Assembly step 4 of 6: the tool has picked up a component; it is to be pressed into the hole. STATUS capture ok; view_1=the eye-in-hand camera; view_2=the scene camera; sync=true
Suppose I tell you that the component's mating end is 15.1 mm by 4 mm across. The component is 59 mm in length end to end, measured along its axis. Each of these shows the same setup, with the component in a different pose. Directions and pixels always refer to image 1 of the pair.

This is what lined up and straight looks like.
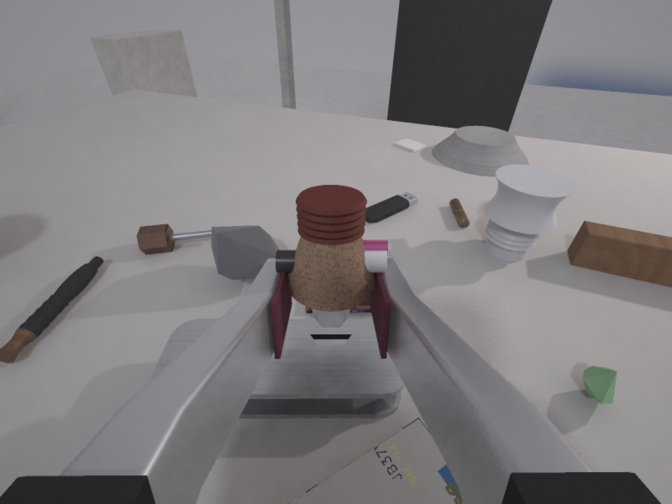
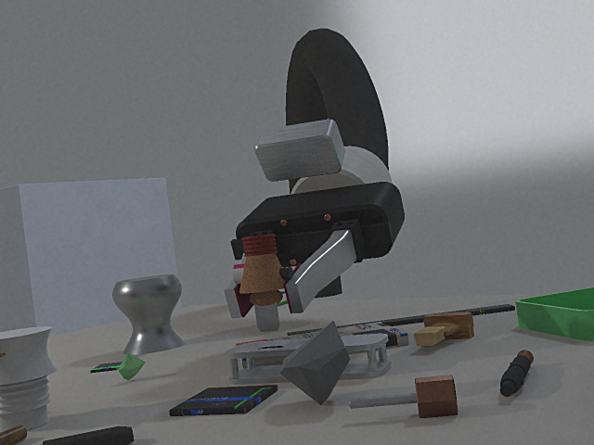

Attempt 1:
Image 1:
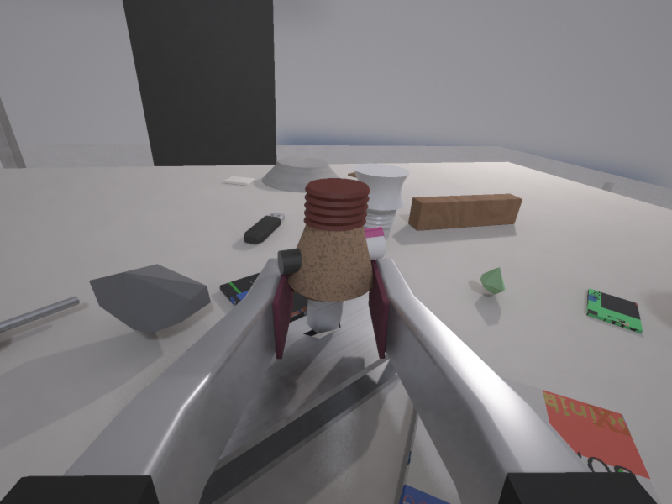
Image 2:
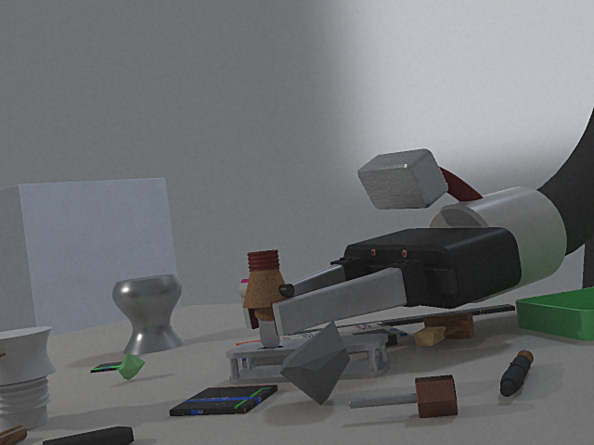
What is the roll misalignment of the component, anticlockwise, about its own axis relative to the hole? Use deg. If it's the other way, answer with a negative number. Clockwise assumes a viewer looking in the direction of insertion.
-16
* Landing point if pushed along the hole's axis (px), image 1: [325, 329]

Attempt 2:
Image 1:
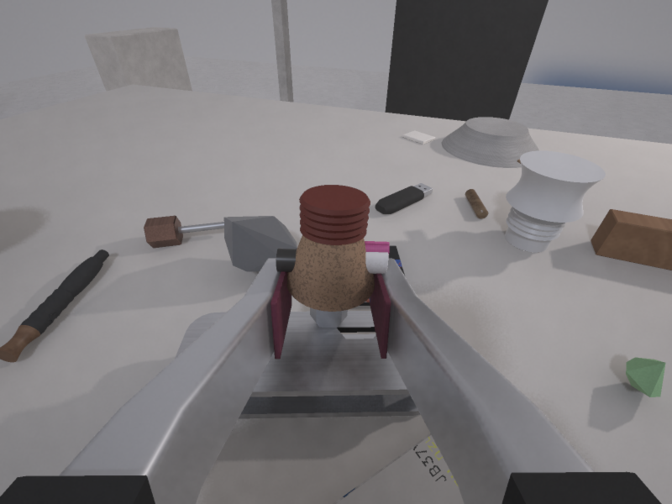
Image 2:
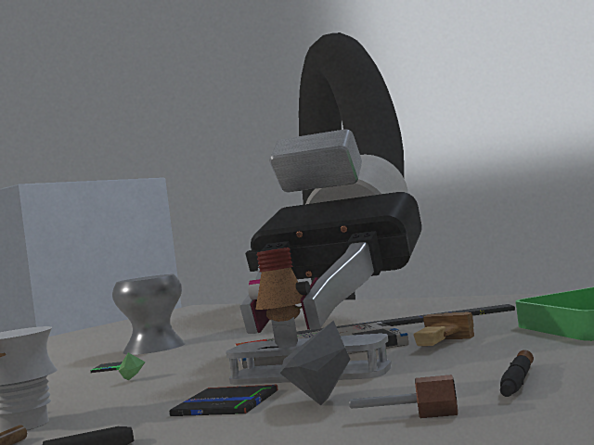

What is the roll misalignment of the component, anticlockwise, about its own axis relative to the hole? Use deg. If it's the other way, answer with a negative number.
-1
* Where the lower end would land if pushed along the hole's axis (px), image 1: [328, 325]

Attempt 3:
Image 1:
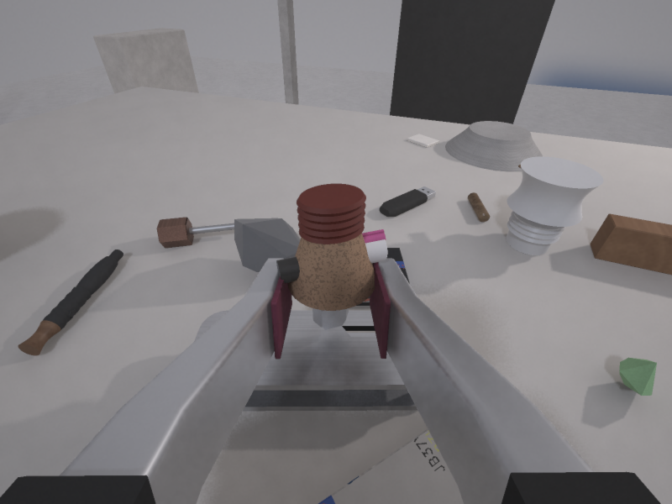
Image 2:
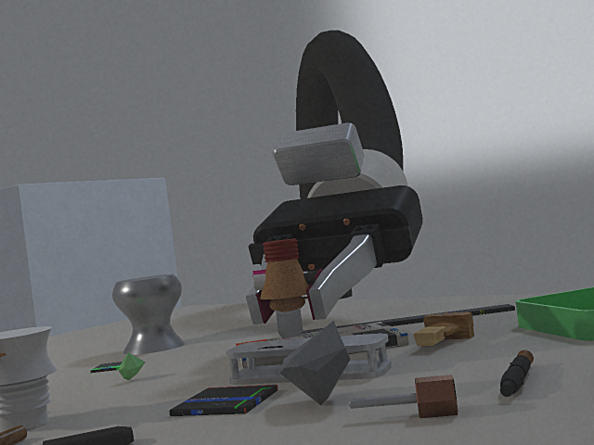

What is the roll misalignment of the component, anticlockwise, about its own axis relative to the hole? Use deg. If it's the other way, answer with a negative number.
18
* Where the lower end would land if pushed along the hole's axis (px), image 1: [332, 333]

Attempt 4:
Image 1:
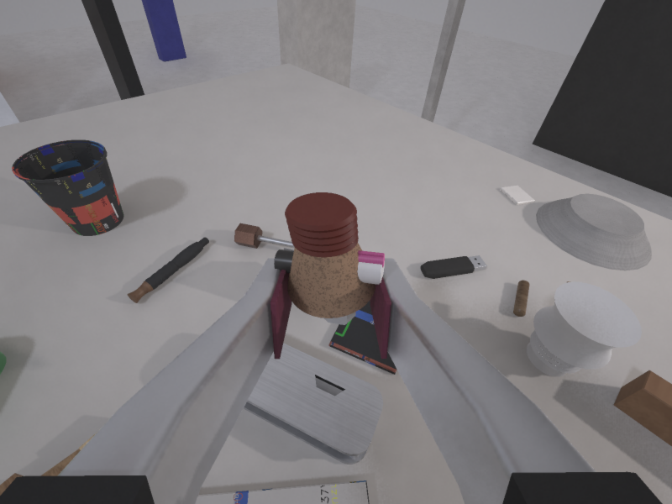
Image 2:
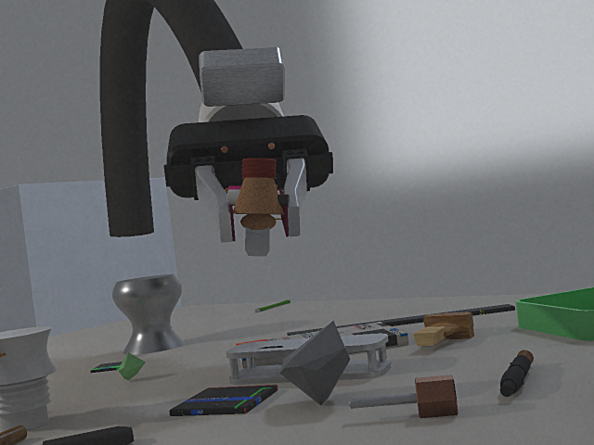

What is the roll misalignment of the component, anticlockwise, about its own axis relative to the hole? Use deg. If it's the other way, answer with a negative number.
11
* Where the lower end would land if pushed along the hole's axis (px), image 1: [331, 379]
